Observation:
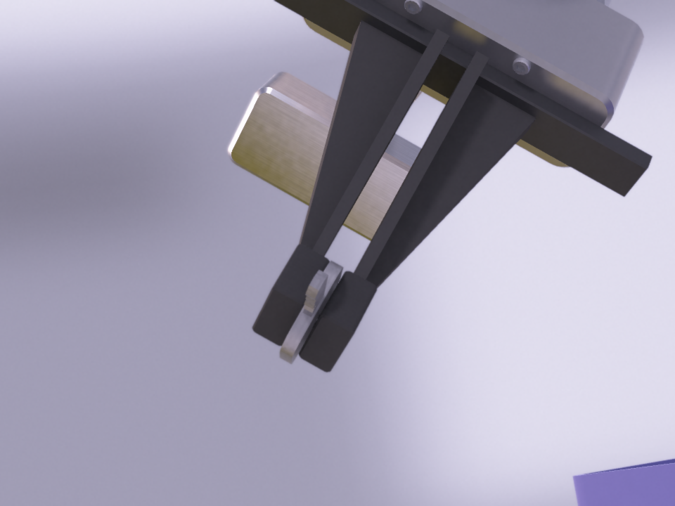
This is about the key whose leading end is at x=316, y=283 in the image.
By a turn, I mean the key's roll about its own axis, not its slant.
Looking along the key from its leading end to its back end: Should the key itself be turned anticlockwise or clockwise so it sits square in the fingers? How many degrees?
0.3° anticlockwise

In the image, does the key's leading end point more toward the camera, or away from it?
Toward

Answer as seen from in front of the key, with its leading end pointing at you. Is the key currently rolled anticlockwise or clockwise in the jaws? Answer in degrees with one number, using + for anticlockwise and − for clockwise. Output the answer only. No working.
-0.3
